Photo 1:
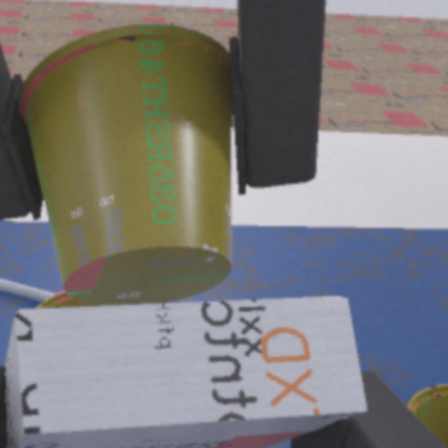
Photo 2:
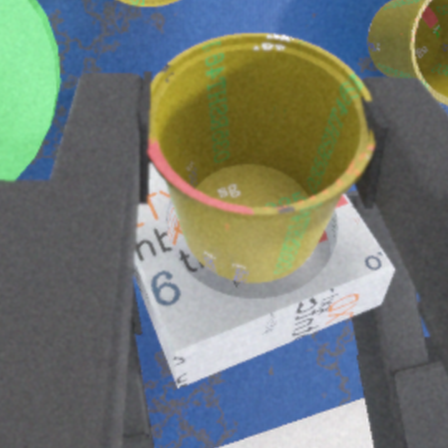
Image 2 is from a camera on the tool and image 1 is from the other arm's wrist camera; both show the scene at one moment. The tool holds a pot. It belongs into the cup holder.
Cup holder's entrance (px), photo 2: (251, 219)
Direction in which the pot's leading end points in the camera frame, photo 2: [0.06, 0.64, 0.77]
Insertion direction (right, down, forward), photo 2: [0.07, 0.64, 0.77]
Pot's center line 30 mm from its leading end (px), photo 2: (255, 138)
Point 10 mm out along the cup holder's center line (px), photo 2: (252, 196)
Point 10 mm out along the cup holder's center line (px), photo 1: (156, 293)
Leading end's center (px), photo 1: (146, 280)
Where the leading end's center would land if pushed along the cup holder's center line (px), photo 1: (153, 335)

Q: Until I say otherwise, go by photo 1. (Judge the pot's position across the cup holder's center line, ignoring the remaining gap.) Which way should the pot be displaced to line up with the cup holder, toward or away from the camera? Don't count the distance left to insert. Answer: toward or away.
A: away

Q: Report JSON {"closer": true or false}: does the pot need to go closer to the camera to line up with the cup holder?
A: {"closer": false}
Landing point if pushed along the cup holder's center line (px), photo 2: (248, 243)
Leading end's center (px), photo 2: (250, 219)
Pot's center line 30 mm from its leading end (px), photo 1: (130, 134)

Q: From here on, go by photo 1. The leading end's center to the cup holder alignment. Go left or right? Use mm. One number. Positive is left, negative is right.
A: -2

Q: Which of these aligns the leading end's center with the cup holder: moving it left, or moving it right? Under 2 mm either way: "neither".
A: neither
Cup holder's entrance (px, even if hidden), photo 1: (162, 343)

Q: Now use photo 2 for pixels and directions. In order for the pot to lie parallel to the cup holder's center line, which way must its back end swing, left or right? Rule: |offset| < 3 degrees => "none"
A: none
